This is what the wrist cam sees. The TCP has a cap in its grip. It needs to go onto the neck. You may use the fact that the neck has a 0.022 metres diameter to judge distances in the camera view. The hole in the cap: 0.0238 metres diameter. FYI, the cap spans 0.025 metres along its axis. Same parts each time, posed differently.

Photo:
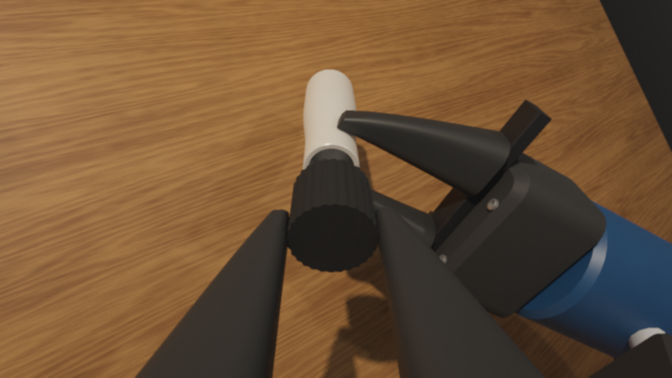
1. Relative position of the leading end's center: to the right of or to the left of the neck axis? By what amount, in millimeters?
0.0 mm
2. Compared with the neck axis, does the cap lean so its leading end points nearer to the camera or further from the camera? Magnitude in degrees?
0 degrees
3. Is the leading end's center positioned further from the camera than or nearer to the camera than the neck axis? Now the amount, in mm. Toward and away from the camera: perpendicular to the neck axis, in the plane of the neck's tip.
0.0 mm
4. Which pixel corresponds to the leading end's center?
[331, 192]

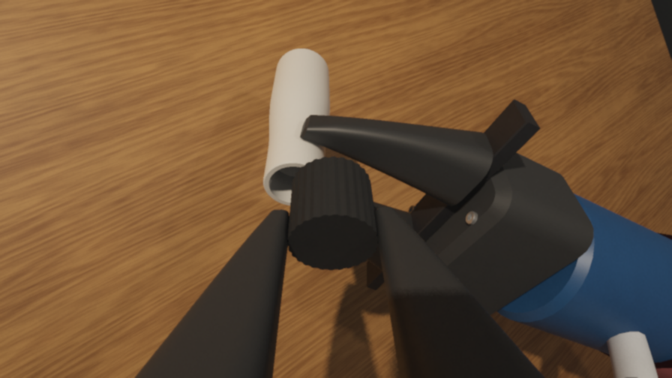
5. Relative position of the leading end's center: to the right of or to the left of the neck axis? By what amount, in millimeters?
Right, 12.9 mm
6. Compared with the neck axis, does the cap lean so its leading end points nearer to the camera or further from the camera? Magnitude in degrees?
0 degrees
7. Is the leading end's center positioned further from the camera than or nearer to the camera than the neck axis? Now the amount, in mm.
Nearer, 1.8 mm
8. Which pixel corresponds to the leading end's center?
[331, 186]

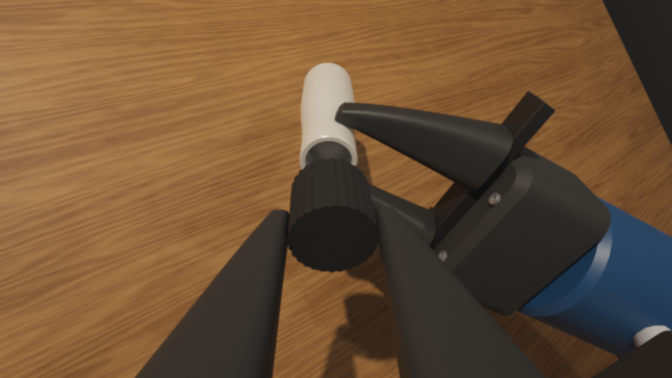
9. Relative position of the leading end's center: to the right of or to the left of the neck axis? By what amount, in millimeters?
Right, 0.4 mm
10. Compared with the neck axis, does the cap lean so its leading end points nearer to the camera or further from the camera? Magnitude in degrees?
Nearer, 1 degree
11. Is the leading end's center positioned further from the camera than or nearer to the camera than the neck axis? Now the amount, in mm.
Further, 3.8 mm
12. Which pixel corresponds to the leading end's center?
[330, 191]

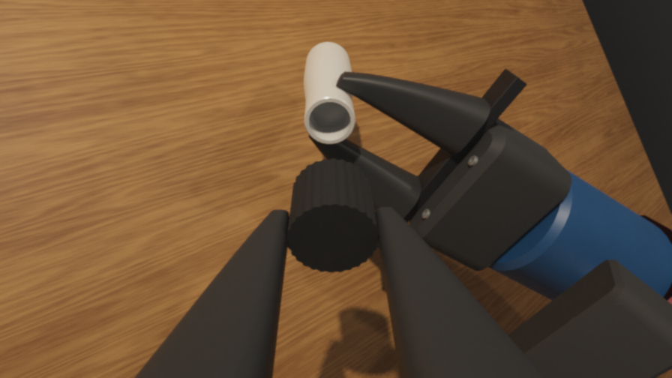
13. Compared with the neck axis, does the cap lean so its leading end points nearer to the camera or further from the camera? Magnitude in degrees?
0 degrees
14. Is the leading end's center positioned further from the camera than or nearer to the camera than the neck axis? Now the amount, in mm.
Further, 8.7 mm
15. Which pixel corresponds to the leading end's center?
[331, 192]
